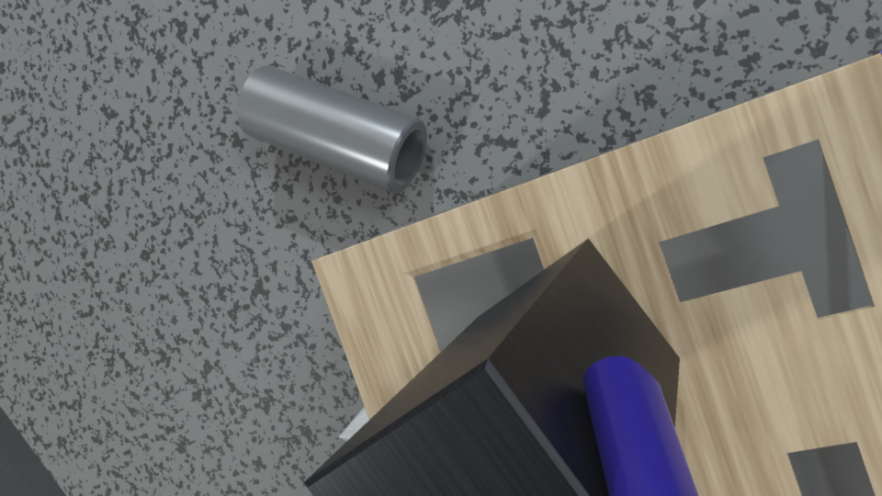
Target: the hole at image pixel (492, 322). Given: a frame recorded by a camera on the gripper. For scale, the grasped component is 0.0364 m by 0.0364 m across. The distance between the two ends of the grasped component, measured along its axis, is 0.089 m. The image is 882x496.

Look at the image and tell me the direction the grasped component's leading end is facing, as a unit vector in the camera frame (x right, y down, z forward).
[0.34, -0.19, 0.92]
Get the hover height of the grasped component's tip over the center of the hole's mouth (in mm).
7
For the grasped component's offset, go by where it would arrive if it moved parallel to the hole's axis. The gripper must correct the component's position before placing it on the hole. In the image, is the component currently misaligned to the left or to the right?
To the right
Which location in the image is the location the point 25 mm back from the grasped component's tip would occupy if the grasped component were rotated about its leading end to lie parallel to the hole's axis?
(552, 367)
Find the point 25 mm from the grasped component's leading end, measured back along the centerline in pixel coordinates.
(556, 369)
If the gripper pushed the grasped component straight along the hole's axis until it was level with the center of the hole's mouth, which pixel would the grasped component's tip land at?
(579, 327)
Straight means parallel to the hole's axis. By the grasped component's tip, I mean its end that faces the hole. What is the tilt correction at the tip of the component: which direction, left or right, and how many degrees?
Right, 2°
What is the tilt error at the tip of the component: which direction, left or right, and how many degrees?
Left, 2°
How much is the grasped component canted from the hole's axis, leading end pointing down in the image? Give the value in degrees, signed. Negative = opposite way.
-1
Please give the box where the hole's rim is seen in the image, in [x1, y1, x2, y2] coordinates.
[411, 238, 579, 400]
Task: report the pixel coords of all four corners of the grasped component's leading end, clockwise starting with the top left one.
(483, 316), (588, 242), (674, 355), (562, 422)
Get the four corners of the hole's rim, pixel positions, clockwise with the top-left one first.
(411, 277), (532, 238), (579, 371), (455, 400)
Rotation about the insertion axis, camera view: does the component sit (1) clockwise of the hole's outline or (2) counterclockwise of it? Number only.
2
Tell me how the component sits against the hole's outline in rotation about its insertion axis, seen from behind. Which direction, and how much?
Counterclockwise, 18 degrees
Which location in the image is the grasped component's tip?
(574, 335)
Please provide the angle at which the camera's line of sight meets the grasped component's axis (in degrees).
20
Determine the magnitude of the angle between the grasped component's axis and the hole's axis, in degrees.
2
